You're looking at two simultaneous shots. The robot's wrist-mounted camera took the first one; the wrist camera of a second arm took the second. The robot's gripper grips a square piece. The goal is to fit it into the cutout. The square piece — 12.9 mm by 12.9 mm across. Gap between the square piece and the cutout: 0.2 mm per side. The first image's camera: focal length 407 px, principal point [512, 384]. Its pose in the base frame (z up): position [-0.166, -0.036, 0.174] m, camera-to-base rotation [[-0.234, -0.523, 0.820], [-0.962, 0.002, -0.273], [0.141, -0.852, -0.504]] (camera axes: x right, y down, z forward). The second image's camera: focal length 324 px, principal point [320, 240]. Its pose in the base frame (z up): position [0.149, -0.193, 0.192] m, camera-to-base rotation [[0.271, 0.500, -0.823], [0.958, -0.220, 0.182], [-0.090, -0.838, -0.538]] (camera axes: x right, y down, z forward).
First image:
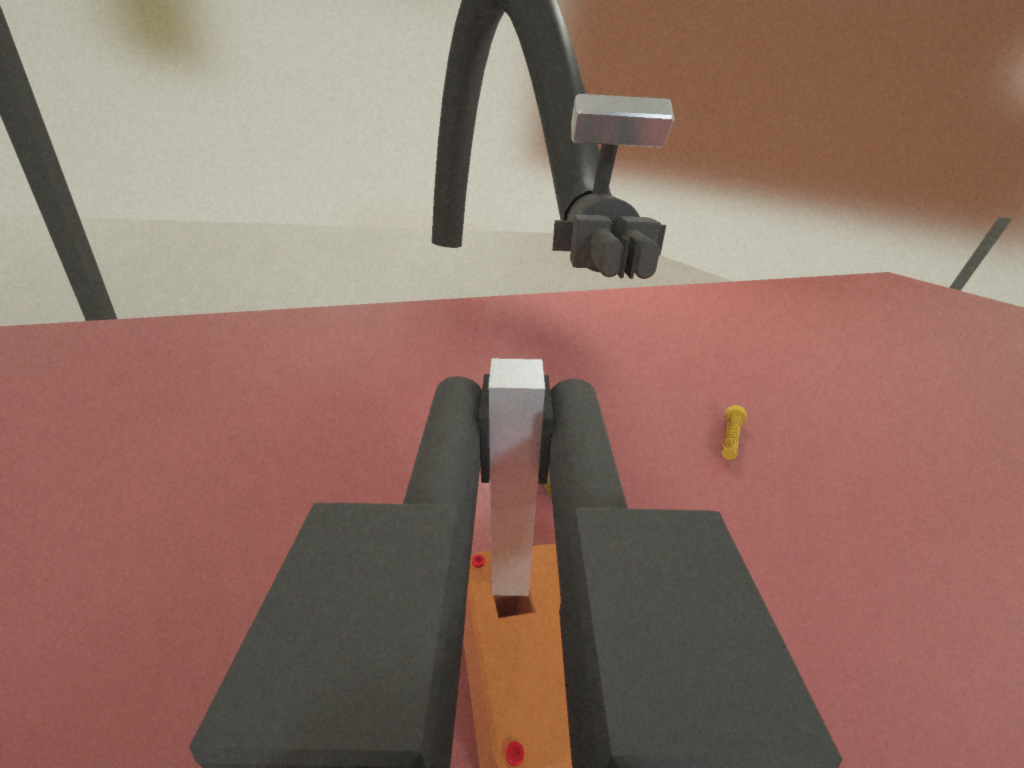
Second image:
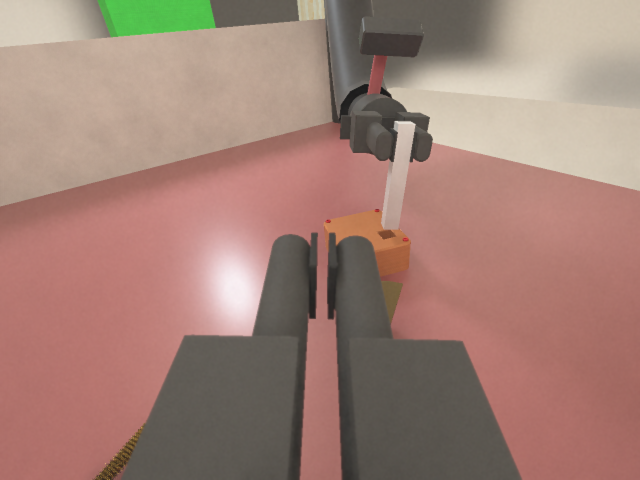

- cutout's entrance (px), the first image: [512, 596]
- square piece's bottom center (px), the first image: [510, 578]
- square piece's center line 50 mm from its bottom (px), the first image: [513, 484]
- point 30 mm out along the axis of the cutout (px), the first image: [524, 544]
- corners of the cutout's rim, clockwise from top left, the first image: [491, 582], [524, 577], [533, 611], [498, 616]
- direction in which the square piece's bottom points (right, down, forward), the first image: [-0.02, 0.83, 0.56]
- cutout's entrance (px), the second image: [387, 233]
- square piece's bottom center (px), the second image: [389, 226]
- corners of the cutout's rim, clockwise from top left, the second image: [377, 232], [390, 228], [396, 235], [383, 239]
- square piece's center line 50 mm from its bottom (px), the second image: [397, 172]
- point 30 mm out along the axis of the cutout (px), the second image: [387, 204]
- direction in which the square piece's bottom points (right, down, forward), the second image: [-0.03, 0.88, 0.48]
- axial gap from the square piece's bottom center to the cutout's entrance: 8.8 mm
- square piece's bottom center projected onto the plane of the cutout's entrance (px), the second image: [389, 234]
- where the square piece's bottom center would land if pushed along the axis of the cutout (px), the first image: [507, 592]
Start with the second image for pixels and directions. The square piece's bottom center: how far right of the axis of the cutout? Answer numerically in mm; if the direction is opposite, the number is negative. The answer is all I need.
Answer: 2.0
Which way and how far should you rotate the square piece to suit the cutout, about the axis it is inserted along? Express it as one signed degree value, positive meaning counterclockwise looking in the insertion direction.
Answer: +14°
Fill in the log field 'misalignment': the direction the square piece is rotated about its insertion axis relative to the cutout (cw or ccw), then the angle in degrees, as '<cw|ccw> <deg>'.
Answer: cw 14
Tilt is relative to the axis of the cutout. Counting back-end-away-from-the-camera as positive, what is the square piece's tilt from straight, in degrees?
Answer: 5 degrees
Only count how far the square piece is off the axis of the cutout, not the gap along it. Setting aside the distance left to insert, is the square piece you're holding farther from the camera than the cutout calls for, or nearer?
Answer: Nearer
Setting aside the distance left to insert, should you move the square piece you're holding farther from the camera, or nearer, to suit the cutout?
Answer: Farther
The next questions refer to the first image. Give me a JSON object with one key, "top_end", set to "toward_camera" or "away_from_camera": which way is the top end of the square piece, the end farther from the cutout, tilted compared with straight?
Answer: {"top_end": "toward_camera"}
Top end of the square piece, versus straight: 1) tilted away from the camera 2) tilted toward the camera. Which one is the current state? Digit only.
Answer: 2
